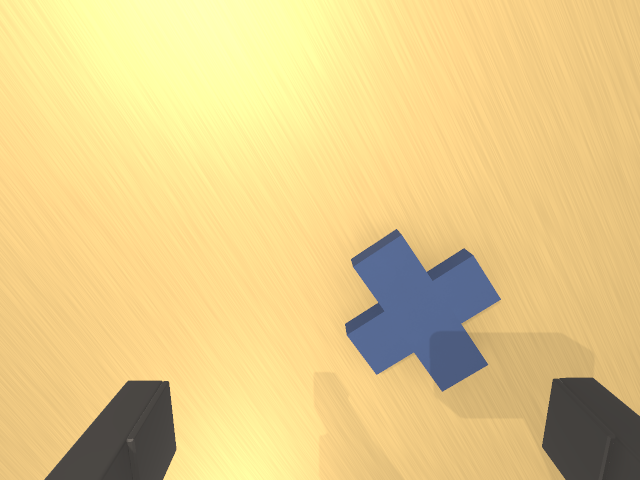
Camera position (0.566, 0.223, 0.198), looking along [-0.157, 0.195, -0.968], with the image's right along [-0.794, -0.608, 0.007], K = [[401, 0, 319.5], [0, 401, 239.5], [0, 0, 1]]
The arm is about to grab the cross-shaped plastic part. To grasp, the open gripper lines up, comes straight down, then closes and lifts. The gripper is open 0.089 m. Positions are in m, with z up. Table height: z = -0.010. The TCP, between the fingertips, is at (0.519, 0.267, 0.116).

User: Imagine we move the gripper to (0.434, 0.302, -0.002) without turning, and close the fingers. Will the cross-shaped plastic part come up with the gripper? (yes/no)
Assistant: no
